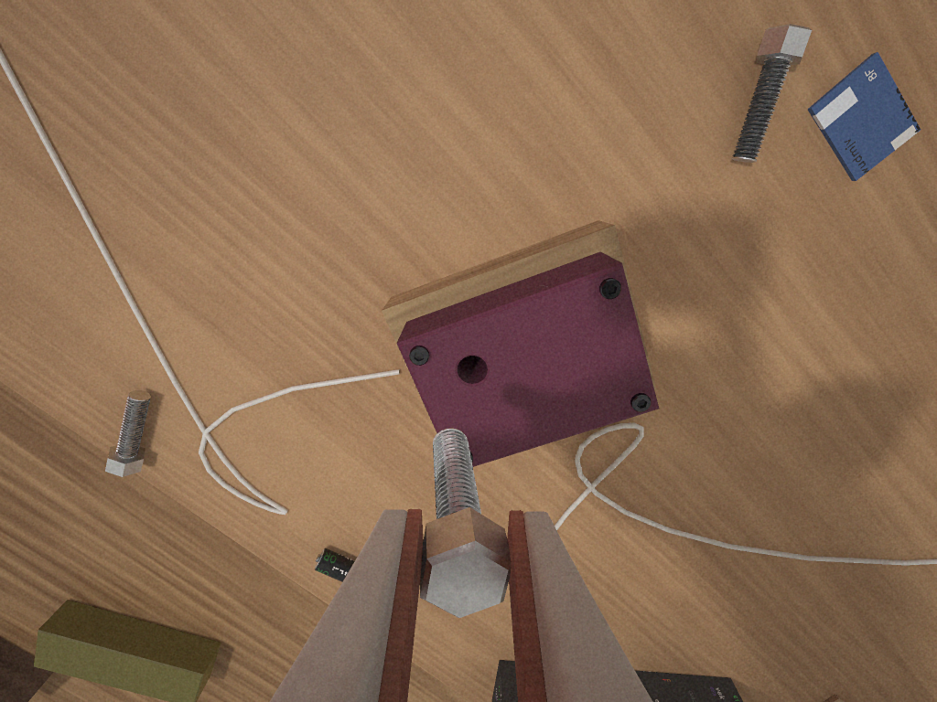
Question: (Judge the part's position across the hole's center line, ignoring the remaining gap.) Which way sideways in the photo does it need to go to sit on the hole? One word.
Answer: right
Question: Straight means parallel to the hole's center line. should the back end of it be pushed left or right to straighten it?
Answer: left
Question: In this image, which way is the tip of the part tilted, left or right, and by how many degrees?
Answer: Left, 6 degrees
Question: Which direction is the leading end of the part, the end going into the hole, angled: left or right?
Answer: left
